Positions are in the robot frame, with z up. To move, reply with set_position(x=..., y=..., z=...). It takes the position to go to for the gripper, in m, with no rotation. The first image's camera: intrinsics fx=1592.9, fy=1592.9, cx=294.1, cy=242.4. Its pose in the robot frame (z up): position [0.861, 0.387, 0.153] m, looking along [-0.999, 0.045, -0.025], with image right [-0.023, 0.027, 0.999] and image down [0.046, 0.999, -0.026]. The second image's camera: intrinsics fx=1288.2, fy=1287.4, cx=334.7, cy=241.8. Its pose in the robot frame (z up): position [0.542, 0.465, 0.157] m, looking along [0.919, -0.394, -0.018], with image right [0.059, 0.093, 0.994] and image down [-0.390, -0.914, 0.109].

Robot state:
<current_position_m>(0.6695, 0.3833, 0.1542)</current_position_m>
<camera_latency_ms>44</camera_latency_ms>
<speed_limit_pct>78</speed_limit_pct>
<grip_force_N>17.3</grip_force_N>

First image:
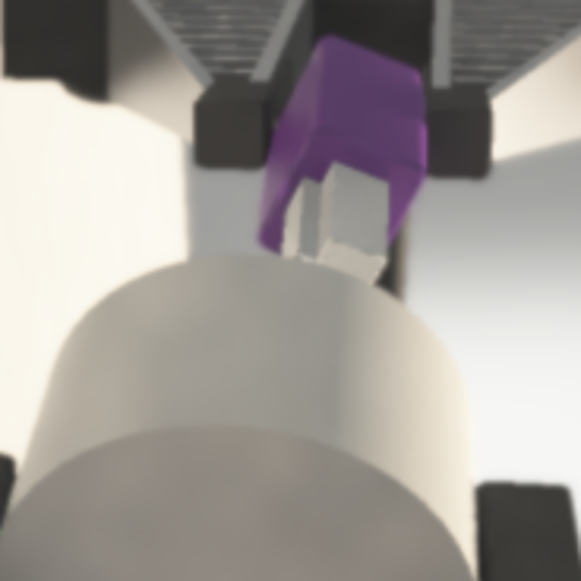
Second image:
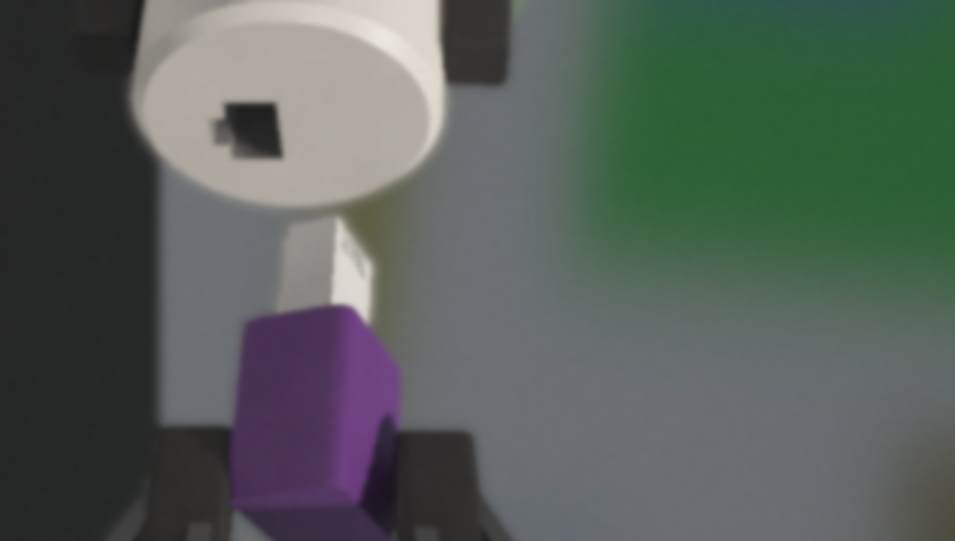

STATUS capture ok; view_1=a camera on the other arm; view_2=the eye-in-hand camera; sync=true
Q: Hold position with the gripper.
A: set_position(x=0.6695, y=0.3833, z=0.1542)
